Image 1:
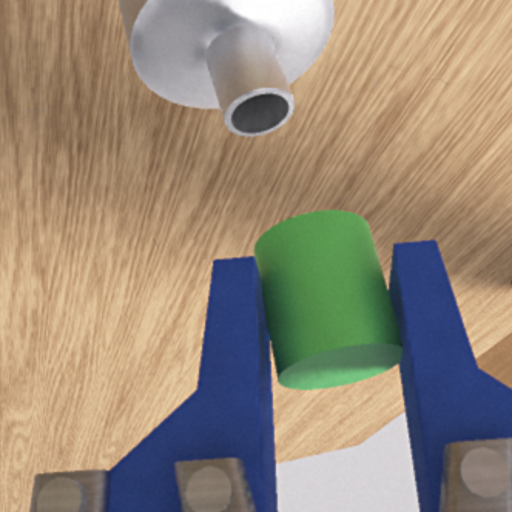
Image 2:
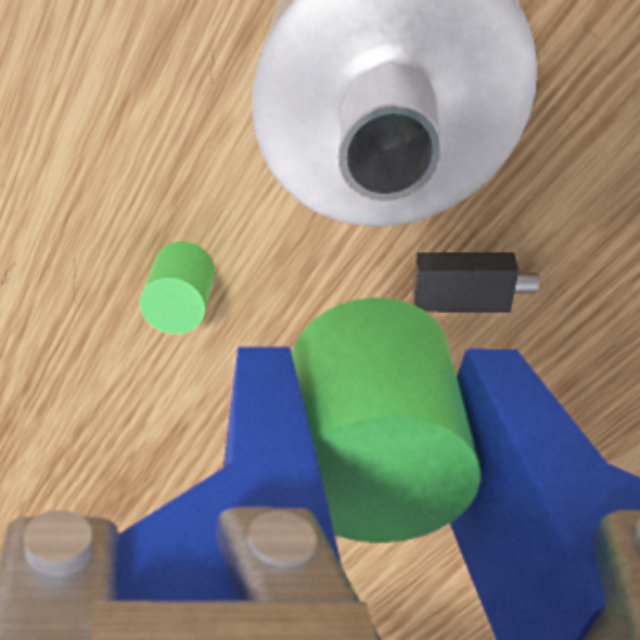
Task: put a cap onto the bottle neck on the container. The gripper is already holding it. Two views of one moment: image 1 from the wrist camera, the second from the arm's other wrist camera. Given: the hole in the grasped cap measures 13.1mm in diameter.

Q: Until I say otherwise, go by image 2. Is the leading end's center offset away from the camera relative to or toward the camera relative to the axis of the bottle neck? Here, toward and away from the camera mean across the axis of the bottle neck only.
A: away
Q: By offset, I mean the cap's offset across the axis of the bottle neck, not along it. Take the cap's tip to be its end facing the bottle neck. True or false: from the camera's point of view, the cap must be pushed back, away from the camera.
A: False
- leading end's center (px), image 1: x=311, y=240
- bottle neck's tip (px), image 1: x=260, y=114
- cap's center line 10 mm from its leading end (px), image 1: x=327, y=308
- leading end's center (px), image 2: x=368, y=360
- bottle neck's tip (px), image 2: x=389, y=155
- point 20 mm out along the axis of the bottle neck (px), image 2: x=390, y=233
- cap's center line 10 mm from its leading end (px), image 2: x=376, y=424
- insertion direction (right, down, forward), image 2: [0.21, -0.66, 0.72]
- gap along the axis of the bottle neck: 30.0 mm
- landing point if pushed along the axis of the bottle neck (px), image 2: x=370, y=225
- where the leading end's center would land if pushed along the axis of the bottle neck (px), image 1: x=254, y=76
